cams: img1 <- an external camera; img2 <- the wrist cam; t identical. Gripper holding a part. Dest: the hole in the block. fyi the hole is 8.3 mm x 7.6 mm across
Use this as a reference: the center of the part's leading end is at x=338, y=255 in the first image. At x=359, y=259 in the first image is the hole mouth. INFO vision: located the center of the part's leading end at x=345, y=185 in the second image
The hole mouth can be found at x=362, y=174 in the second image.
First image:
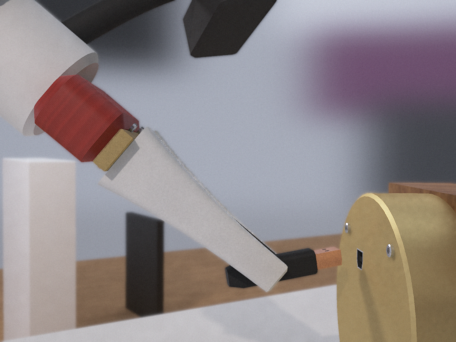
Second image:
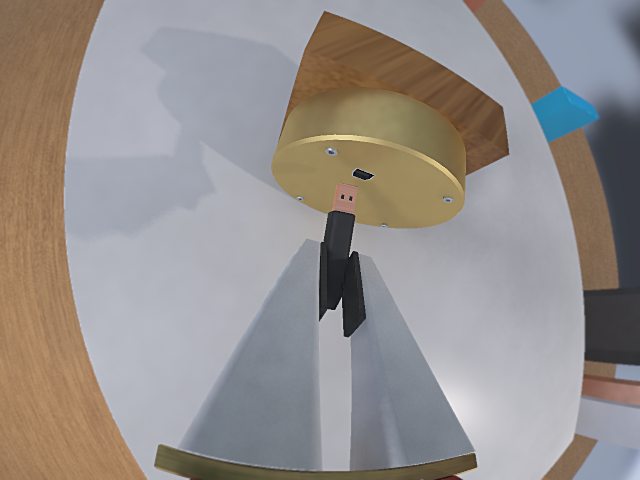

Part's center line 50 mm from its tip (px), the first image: x=230, y=276
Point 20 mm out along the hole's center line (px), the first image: x=314, y=259
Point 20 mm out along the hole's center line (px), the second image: x=353, y=217
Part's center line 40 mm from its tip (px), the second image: x=330, y=280
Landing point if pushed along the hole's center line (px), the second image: x=349, y=169
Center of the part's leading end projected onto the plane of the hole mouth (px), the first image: x=355, y=255
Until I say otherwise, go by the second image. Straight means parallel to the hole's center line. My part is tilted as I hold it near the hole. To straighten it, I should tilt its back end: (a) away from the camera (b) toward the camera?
b
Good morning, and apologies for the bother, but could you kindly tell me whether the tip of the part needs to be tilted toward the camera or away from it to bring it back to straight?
Away
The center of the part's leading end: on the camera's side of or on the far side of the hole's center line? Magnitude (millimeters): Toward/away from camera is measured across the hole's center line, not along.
Camera's side, 2.2 mm
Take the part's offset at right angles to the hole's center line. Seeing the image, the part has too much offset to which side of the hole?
The left
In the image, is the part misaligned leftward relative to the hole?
Yes
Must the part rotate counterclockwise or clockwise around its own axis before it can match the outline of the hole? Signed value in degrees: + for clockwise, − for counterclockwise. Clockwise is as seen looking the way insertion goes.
0
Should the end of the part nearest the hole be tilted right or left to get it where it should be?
right
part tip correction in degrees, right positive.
4
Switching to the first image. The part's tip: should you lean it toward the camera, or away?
toward
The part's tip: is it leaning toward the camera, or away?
away
